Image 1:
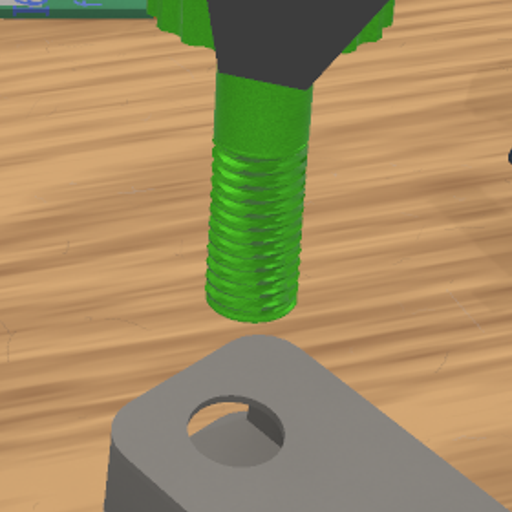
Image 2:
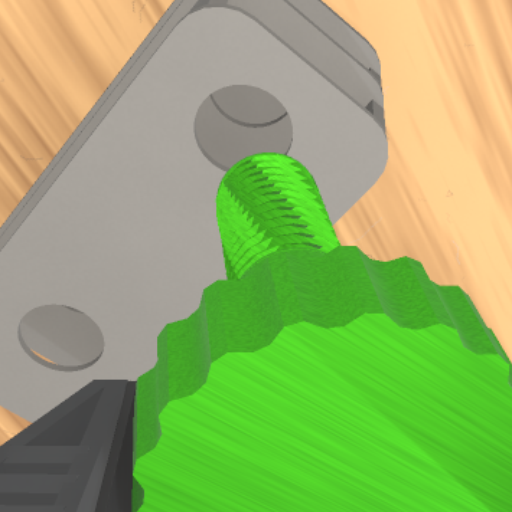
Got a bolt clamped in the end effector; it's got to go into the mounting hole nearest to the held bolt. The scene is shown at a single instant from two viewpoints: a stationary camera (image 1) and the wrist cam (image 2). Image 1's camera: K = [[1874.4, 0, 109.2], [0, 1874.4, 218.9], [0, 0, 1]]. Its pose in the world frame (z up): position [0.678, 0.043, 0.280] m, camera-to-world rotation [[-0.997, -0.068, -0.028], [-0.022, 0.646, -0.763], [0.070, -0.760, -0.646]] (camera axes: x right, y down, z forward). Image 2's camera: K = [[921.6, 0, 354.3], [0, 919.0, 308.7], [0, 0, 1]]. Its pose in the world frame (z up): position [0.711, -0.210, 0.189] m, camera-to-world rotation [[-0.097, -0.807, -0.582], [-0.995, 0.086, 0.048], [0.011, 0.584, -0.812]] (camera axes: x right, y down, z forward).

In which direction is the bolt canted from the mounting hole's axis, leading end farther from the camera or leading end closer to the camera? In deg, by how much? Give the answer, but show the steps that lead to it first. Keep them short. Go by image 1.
If it were straight, the bolt would be seen about 48° from end-on
It's seen about 58° from end-on
Its tail end leans 58 - 48 = 10° farther from the camera, so its leading end points closer to the camera
=> closer, 10°
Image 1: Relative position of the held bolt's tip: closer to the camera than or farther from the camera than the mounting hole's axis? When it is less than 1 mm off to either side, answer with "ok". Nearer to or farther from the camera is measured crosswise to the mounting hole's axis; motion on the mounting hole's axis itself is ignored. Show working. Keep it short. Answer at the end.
Image 1: leading end at (250, 300), mounting hole at (236, 430)
Image 2: leading end at (267, 198), mounting hole at (243, 131)
Let g be the gap along the axis, d the offset away from image 1's camera, and s the offset to the right in image 1
s ≈ -1.2 mm
In image 1 it looks 22.2 mm out along the axis: 0.69 g + 0.72 d = 22.2
In image 2 it looks 5.5 mm across the axis (right is positive): 0.98 d + 0.2 s = 5.5
Solving: g = 26.1 mm, d = 5.9 mm
=> farther
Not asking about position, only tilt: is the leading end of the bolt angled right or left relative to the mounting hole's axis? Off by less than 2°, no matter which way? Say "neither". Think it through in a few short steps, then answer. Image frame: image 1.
Leading end at (250, 300)
30 mm back along its center line: (260, 143)
If it were straight, that would be at (273, 162)
The difference has a component of 15.4 px left
At about 6.24 px/mm, that's 15.4 / 6.24 = 2.5 mm
Its tail end leans asin(2.5 / 30) = 5° that way, so its leading end points right
=> right
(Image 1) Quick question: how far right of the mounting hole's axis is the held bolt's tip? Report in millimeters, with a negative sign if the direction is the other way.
-1.2
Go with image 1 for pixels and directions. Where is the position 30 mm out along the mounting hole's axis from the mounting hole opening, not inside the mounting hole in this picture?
(256, 306)
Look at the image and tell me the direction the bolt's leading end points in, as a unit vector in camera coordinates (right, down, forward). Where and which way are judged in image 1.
[-0.02, 0.87, 0.50]
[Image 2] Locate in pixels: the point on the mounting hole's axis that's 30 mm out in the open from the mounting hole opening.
(226, 217)
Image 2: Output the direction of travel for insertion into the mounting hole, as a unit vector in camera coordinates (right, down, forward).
[-0.01, -0.58, 0.81]
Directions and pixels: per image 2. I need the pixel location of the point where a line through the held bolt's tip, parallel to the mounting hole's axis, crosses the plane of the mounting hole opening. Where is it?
(276, 126)
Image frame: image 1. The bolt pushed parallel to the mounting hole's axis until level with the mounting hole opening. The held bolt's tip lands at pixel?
(233, 406)
